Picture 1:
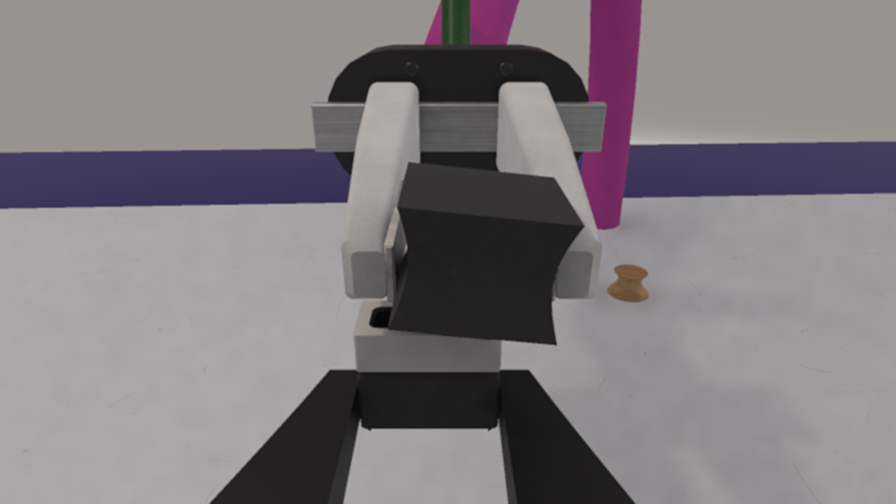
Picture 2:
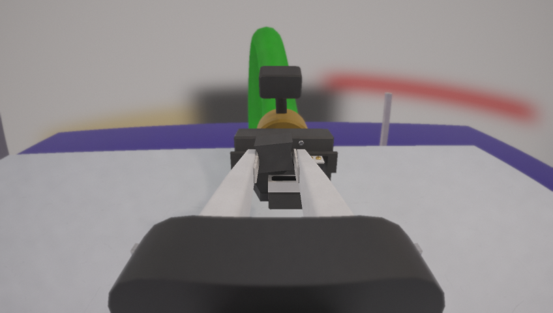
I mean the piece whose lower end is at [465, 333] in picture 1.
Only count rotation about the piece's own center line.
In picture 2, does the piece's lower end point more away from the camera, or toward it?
away
